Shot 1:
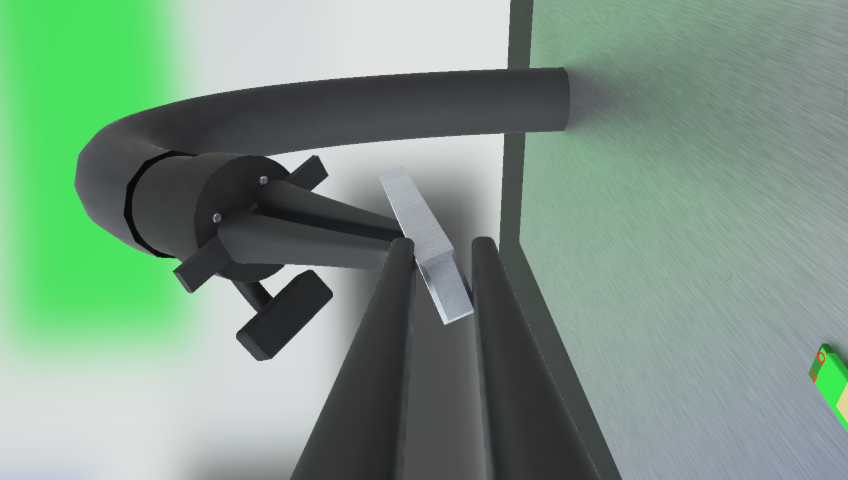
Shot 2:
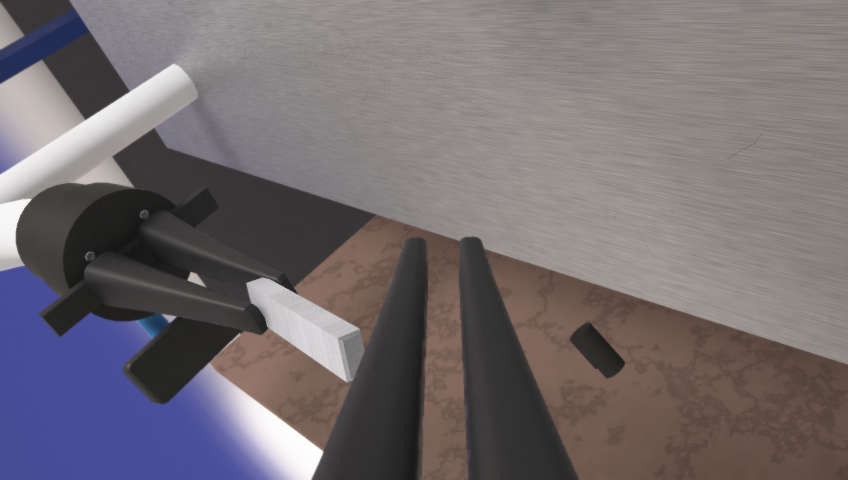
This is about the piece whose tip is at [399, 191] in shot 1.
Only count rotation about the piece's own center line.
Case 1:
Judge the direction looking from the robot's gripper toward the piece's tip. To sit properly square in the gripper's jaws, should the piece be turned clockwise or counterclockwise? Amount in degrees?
20.3° clockwise

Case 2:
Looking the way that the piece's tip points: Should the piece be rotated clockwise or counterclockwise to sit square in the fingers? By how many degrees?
20.3° clockwise
